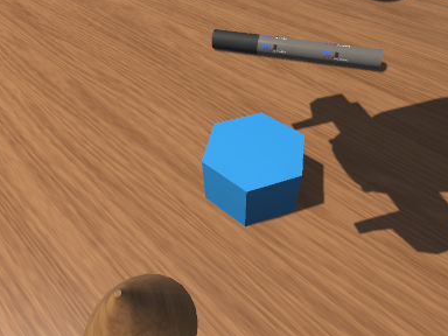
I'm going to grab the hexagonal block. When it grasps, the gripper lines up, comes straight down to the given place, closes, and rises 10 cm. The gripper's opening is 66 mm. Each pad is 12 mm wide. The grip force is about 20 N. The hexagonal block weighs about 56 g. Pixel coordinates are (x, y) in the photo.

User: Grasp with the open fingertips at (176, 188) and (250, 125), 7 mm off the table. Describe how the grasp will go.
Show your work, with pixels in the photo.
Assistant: Way in: clear.
The fingers overlap it by 23 mm from their tips.
They meet a corner or a slope.
That's too steep for friction to hold.
Answer: It slips out as the fingers close.
